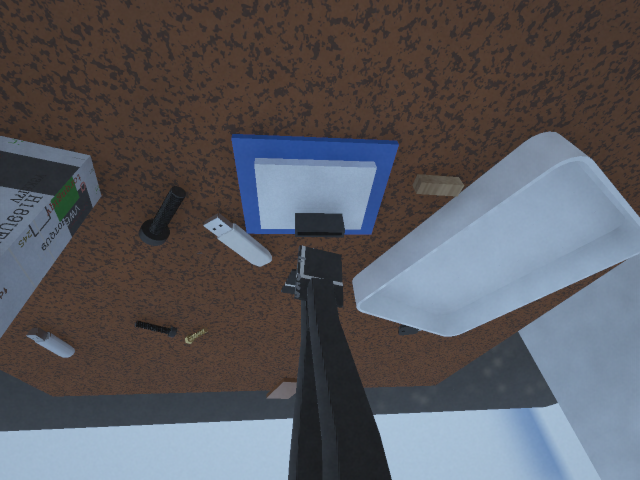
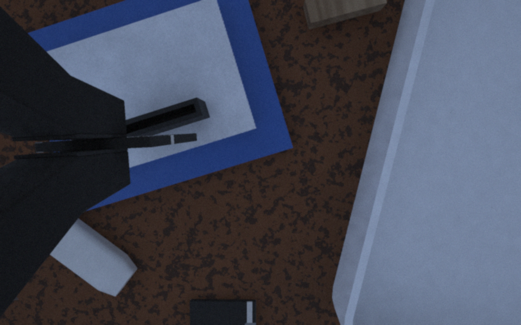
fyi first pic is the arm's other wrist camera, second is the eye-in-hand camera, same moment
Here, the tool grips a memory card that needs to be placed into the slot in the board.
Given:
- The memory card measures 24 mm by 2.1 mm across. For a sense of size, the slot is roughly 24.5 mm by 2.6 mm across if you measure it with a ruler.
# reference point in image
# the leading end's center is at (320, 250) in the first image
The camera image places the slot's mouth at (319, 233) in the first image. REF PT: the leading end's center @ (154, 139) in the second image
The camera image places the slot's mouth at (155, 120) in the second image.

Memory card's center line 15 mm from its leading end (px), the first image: (319, 273)
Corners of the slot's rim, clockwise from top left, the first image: (297, 232), (342, 232), (341, 235), (297, 235)
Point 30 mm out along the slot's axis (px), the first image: (324, 279)
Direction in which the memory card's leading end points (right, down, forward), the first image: [0.02, -0.74, 0.68]
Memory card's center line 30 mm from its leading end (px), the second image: (97, 144)
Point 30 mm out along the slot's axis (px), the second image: (113, 114)
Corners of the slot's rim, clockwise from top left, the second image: (115, 128), (193, 103), (196, 112), (118, 136)
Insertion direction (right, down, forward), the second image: [0.03, -0.07, 1.00]
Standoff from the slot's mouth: 7 mm
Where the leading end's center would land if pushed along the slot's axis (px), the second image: (162, 138)
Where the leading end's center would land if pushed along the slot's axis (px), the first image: (319, 240)

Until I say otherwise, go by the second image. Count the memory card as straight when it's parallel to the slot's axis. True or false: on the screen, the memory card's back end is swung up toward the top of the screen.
False

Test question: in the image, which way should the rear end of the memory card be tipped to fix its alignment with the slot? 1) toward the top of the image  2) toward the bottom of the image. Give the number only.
1

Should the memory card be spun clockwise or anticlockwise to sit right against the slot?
anticlockwise

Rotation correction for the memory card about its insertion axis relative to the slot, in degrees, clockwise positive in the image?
-14.2

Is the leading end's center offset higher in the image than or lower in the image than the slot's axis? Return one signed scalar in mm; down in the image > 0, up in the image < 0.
5

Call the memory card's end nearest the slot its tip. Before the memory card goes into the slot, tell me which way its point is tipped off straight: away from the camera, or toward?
Toward

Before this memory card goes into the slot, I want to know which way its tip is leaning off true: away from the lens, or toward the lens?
Toward the lens

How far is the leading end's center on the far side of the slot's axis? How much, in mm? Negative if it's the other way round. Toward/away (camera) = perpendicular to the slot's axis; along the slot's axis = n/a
-2

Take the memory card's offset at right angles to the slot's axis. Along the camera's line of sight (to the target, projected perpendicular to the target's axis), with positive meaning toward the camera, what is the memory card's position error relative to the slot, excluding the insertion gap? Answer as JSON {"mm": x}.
{"mm": 2}

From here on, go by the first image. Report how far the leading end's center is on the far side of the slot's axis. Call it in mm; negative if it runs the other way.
6

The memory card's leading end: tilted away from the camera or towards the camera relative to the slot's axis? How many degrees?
Away, 0.7°

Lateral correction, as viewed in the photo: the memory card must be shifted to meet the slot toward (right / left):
Right

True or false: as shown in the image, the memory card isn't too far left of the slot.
False
